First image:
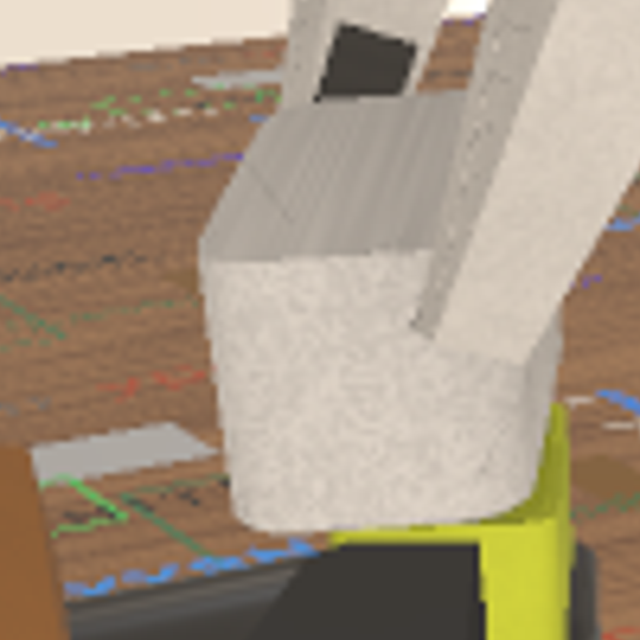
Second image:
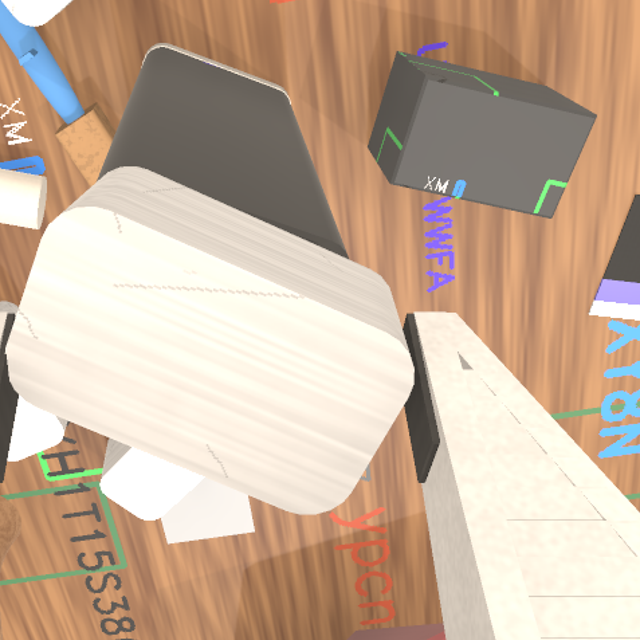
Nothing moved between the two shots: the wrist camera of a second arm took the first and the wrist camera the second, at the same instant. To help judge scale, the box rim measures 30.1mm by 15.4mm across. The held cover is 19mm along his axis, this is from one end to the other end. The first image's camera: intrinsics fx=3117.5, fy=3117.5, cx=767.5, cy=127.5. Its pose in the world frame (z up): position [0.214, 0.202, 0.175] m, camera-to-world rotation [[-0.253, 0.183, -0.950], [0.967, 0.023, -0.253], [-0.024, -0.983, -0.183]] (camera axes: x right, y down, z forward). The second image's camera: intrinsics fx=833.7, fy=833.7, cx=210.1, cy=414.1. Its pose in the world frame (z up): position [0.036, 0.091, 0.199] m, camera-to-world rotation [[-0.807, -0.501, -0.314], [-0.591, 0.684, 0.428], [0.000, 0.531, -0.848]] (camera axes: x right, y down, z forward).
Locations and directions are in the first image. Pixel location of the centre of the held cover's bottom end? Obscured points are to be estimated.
(408, 424)

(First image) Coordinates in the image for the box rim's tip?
(454, 461)

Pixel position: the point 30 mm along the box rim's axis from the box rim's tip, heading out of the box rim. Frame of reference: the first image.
(436, 48)

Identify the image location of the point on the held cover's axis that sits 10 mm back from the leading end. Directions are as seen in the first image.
(392, 294)

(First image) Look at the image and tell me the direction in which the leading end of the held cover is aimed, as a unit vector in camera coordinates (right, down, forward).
[0.08, 0.95, 0.31]

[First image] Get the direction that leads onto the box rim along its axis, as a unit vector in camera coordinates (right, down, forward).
[0.02, 0.98, 0.18]

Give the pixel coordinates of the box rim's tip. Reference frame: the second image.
(208, 316)

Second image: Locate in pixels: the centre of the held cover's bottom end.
(223, 302)

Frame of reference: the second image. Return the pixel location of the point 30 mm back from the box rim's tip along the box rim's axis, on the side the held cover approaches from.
(208, 467)

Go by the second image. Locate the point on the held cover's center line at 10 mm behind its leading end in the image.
(214, 335)

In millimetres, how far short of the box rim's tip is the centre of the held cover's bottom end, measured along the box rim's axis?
2.7 mm

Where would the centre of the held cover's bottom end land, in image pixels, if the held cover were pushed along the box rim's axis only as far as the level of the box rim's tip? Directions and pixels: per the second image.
(222, 293)

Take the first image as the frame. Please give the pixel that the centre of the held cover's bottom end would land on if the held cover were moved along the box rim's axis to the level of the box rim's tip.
(409, 460)

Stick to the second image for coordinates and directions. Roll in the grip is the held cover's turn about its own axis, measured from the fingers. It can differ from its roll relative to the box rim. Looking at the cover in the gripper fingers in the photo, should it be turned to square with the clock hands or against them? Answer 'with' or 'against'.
against

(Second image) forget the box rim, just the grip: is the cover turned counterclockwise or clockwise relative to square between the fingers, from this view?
clockwise

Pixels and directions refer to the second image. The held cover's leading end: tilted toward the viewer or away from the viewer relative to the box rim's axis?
away

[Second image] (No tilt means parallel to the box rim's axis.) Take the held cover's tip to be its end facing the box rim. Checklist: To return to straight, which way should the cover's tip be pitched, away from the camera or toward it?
The tip should be pitched 6° toward the camera.

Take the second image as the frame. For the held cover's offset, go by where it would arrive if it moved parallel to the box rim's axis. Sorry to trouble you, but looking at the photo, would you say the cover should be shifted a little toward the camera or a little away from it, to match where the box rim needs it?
away

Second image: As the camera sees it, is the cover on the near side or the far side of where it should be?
the near side

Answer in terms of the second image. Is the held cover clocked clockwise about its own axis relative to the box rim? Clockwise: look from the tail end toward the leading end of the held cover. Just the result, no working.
yes

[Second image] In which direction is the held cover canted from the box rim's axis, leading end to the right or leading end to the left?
right

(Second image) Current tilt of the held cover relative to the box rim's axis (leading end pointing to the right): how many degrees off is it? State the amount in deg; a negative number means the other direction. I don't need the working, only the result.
6

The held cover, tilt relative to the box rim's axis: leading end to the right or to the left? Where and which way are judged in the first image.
right

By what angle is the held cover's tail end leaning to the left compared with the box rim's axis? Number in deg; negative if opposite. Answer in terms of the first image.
4

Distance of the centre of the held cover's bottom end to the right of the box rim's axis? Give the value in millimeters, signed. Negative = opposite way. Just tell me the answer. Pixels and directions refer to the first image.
-3.2

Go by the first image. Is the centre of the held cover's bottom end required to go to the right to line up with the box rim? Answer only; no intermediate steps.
yes
